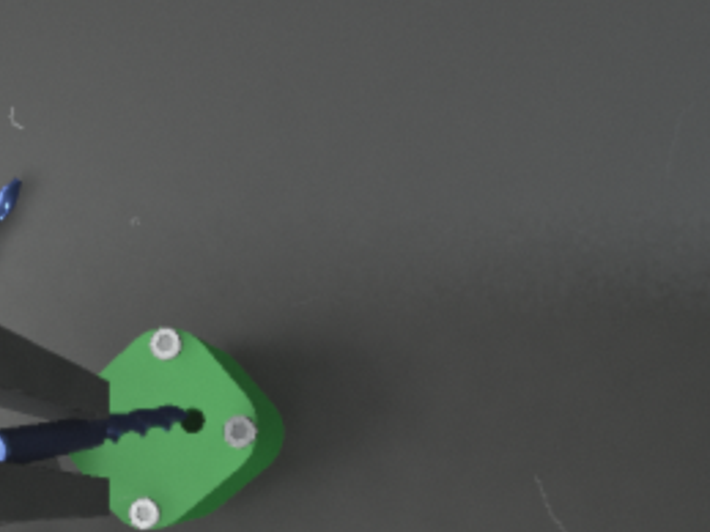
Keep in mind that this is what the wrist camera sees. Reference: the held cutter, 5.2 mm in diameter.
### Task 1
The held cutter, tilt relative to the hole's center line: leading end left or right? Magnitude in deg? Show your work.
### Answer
Leading end at (175, 417)
50 mm back along its center line: (67, 436)
If it were straight, that would be at (93, 403)
The difference has a component of 27.3 px left
At about 6.44 px/mm, that's 27.3 / 6.44 = 4.2 mm
Its tail end leans asin(4.2 / 50) = 5° that way, so its leading end points right
Answer: right, 5°
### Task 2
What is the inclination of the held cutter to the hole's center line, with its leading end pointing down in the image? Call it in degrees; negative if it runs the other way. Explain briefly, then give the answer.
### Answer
Leading end at (175, 417)
50 mm back along its center line: (67, 436)
If it were straight, that would be at (93, 403)
The difference has a component of 32.8 px down in the image
At about 6.87 px/mm, that's 32.8 / 6.87 = 4.8 mm
Its tail end leans asin(4.8 / 50) = 6° that way, so its leading end points up in the image
Answer: -6
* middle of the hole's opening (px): (192, 420)
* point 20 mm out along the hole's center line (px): (168, 416)
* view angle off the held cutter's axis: 19°
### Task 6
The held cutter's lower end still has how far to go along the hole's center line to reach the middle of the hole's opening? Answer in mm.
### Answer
Hard to tell from nearly end-on: about 14 to 36 mm. A look from the side would settle it.
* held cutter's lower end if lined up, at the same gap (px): (171, 417)
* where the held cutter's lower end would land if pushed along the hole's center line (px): (196, 420)
